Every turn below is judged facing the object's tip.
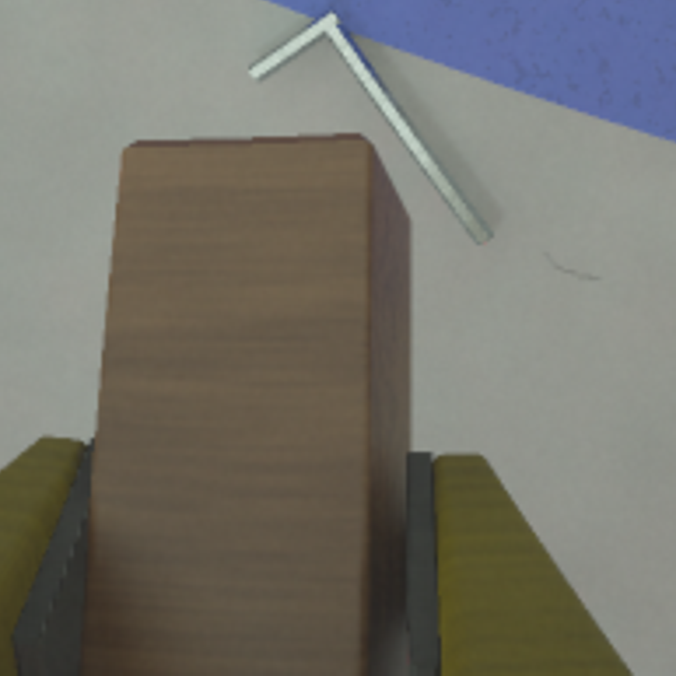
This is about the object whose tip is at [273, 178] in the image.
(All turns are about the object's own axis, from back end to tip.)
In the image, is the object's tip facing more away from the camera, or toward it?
away
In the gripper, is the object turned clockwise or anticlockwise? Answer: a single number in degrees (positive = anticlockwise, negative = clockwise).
-10
